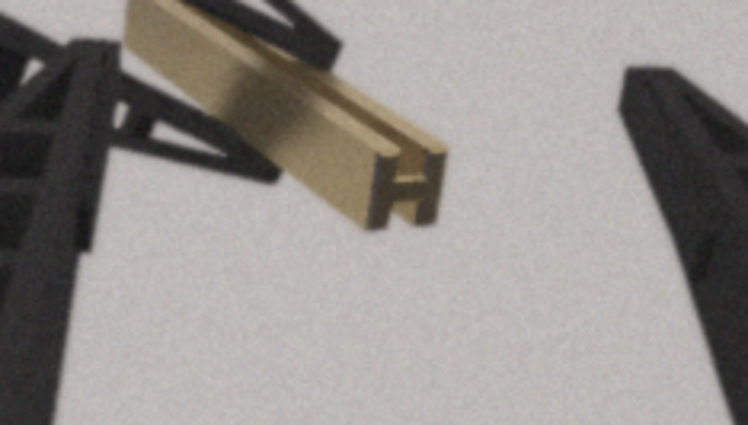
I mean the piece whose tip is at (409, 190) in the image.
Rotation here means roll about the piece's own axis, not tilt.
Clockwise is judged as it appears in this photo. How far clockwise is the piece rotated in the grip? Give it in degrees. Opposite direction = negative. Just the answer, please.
-21

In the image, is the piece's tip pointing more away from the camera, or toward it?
toward

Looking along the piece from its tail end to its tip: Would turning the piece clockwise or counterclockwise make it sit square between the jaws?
counterclockwise

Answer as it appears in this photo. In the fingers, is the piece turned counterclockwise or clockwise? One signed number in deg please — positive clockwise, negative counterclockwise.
-21
